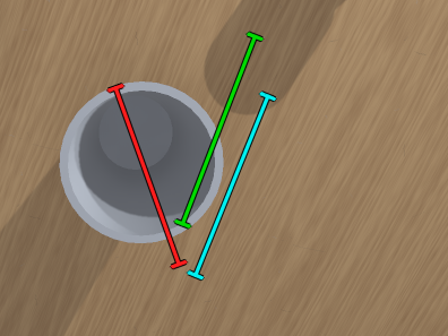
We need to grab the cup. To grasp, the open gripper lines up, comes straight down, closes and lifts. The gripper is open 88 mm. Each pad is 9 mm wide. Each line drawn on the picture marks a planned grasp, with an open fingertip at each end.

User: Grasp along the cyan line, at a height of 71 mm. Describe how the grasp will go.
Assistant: The fingers miss it, and close on air.
